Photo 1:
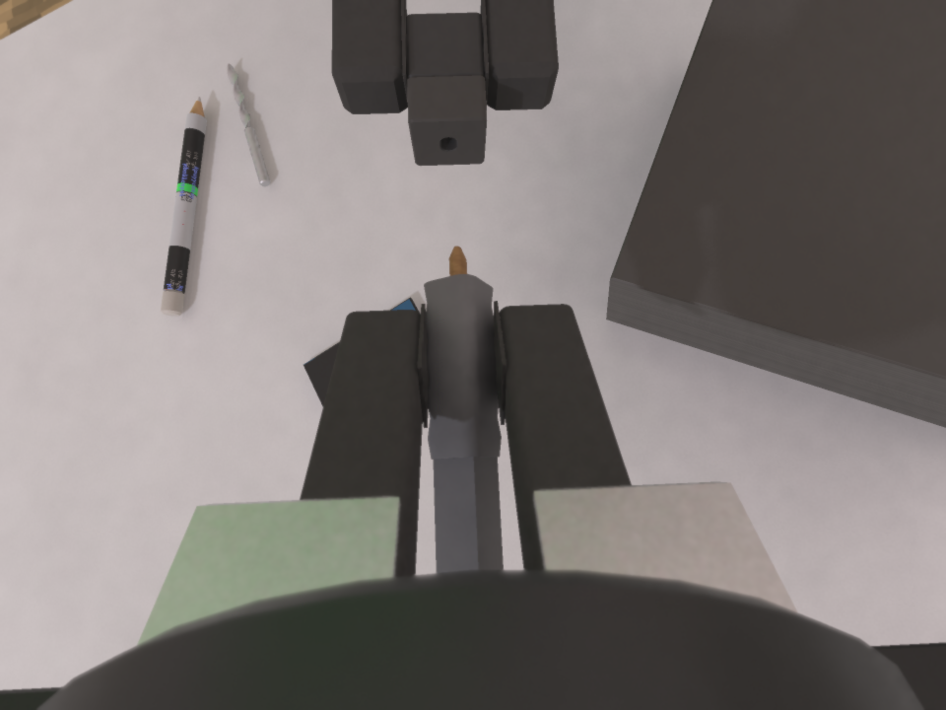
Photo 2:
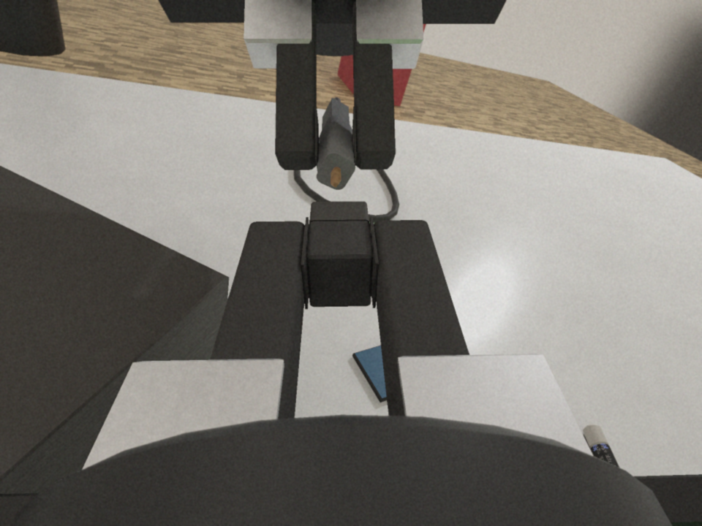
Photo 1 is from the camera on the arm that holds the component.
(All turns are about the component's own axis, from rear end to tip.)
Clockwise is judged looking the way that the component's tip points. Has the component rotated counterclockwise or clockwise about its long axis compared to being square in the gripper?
counterclockwise
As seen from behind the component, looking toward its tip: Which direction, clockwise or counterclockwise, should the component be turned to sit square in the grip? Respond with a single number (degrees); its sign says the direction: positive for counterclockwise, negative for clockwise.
-29
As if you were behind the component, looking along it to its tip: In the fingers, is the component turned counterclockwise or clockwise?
counterclockwise
